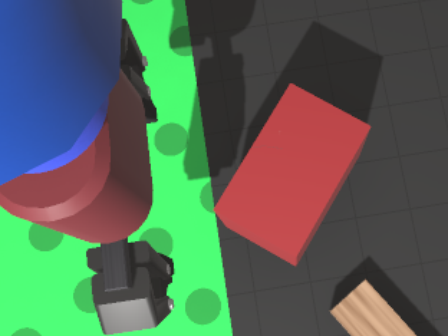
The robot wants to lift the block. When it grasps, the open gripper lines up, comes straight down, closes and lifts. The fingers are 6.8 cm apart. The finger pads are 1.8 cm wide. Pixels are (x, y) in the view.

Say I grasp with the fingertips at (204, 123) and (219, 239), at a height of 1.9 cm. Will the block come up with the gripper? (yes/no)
no
